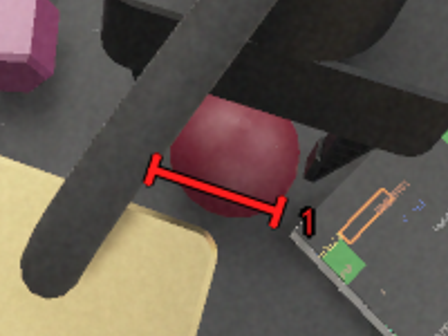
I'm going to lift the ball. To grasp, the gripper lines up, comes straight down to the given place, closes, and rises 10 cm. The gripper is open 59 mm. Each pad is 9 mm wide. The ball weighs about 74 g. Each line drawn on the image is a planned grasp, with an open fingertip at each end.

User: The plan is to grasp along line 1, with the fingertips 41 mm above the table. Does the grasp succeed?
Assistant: No.
